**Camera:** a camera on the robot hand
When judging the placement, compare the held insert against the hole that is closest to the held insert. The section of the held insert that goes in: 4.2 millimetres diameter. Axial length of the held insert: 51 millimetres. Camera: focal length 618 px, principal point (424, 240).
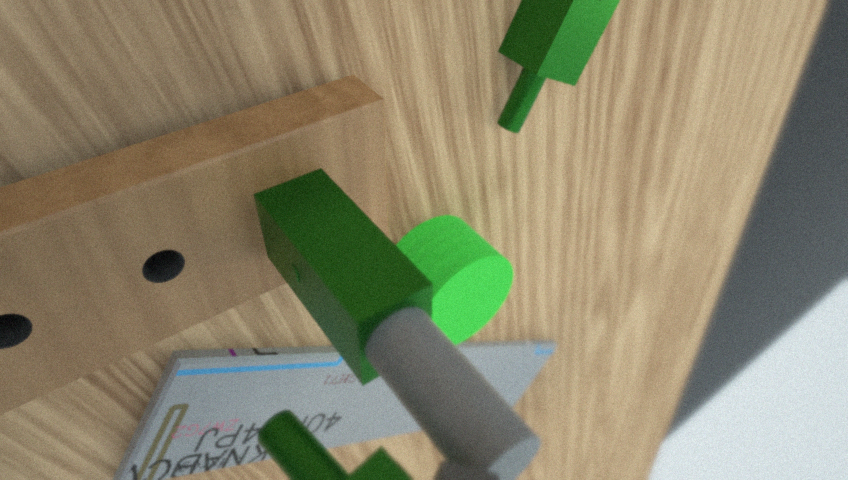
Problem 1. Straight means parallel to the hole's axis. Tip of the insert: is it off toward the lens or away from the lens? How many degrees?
Toward the lens, 5°

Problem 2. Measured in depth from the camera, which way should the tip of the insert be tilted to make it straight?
Away from the camera

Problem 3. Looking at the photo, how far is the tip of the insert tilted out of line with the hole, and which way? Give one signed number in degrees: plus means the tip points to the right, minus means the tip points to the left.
-9°

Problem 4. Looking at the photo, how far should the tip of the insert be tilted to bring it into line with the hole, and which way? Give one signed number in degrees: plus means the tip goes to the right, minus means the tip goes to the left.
9°

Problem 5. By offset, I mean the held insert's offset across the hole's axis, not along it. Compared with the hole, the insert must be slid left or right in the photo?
Left

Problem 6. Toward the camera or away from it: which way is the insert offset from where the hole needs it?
Away

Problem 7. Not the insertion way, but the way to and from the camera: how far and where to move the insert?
3.1 mm closer to the camera
